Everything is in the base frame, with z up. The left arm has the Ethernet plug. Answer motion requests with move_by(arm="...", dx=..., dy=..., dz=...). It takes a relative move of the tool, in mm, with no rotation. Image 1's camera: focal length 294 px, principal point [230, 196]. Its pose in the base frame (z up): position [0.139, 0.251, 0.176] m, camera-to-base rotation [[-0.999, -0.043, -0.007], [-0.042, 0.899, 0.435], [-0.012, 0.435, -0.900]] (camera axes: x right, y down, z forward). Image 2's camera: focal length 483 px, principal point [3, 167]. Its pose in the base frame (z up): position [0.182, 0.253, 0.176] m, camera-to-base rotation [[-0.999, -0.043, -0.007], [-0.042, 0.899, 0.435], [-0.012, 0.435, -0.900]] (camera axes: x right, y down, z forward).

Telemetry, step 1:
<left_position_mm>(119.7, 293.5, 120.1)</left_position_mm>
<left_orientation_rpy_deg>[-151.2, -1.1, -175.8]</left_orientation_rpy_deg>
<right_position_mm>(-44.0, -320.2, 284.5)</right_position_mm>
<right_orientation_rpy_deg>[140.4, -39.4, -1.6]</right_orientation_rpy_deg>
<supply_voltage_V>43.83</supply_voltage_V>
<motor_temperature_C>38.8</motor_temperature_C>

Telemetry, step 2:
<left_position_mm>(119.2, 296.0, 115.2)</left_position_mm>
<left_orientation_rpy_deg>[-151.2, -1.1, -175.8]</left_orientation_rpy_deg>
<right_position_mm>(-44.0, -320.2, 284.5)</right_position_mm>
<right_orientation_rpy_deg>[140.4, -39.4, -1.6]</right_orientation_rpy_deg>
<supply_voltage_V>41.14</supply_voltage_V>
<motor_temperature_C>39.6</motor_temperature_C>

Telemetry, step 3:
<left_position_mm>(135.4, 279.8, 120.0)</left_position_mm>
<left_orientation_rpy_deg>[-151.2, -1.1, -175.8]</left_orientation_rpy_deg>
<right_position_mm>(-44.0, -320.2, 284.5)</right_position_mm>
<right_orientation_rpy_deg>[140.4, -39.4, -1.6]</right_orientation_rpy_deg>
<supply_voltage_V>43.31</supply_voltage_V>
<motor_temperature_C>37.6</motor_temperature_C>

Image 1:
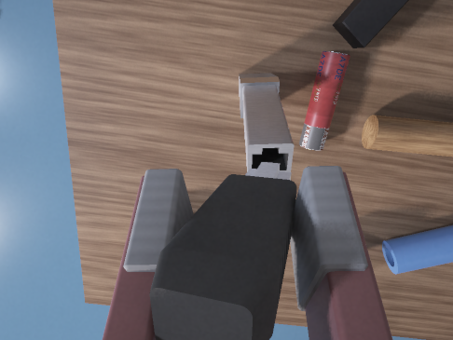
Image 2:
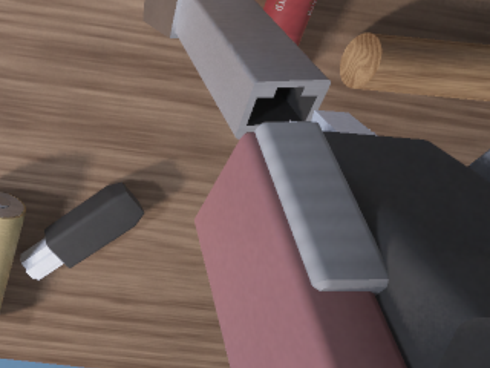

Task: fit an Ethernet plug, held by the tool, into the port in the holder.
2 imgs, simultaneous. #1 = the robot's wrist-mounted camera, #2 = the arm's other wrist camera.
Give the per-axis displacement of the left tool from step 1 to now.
(15.7, -13.7, -0.1)

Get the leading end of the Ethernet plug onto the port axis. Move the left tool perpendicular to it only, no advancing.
move_by(arm="left", dx=-2.3, dy=5.0, dz=-1.5)

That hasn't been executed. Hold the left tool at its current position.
move_by(arm="left", dx=0.0, dy=0.0, dz=0.0)
